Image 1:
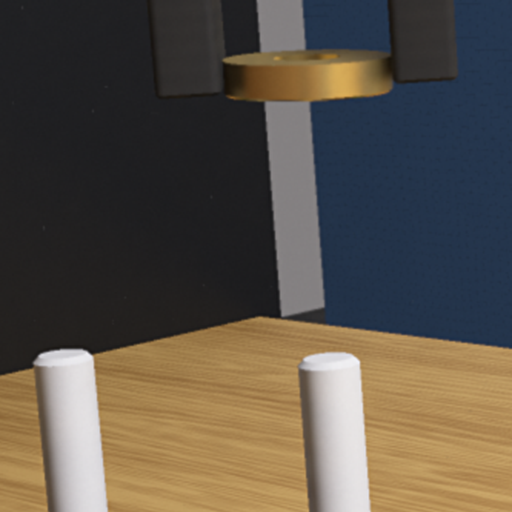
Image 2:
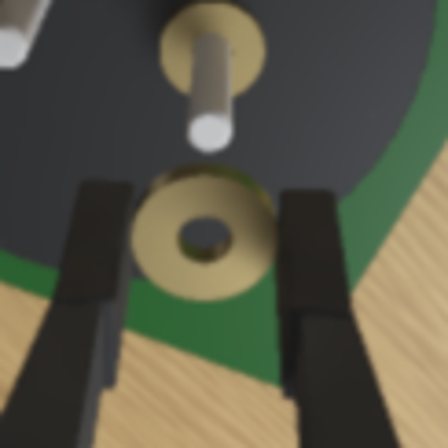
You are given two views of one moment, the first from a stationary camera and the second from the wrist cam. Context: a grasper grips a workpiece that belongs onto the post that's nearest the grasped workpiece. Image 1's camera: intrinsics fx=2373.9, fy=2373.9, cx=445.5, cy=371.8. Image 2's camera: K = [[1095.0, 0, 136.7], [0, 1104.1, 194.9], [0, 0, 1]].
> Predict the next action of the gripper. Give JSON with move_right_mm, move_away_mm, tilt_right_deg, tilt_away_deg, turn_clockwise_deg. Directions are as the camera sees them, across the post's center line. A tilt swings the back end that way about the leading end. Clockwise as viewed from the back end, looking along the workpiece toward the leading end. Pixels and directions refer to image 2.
{"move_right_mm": 0.1, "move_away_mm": 1.6, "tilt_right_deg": -2, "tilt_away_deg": -1, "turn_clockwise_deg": 0}

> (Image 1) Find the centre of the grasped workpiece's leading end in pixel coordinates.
(308, 92)

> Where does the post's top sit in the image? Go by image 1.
(328, 357)

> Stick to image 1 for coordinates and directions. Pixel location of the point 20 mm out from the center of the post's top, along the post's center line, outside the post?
(318, 220)

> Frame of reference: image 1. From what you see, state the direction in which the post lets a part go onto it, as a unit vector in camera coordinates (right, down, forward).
[0.06, 0.98, 0.20]

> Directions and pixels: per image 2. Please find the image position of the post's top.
(208, 131)

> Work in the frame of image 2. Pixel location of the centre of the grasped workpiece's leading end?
(204, 224)

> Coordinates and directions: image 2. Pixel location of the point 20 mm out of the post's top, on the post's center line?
(206, 180)

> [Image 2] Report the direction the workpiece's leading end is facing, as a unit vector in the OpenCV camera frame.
[0.04, -0.51, 0.86]

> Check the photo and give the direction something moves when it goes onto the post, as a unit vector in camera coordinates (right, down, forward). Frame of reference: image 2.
[0.08, -0.49, 0.87]

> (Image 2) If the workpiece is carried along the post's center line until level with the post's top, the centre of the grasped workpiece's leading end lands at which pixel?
(208, 124)

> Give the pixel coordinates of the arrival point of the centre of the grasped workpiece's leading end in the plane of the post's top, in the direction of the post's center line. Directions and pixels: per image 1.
(327, 355)
